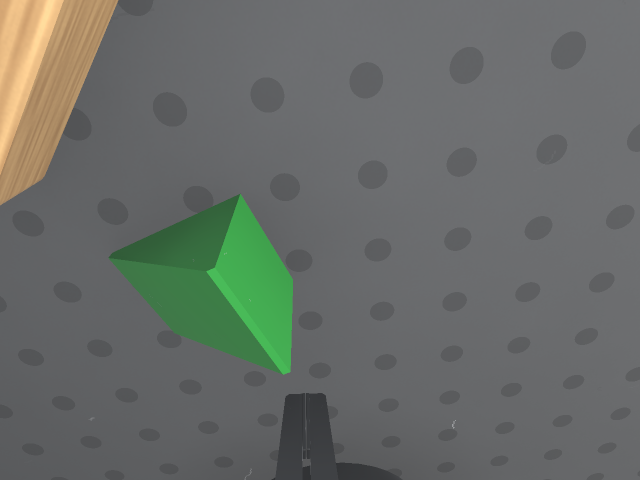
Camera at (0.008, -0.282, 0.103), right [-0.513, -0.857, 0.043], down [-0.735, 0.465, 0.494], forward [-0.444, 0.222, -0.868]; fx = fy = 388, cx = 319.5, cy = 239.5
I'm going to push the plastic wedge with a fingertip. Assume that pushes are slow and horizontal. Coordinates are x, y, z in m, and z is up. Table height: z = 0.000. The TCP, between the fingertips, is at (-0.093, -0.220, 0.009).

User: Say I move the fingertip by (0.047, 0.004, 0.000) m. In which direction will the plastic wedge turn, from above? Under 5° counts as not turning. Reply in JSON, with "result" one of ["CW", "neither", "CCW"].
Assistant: {"result": "CW"}

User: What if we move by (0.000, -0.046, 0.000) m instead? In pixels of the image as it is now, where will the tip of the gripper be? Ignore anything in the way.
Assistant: (421, 346)

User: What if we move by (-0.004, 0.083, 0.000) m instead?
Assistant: (140, 478)

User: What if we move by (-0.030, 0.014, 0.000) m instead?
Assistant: (314, 451)

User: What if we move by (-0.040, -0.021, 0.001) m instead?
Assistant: (404, 435)
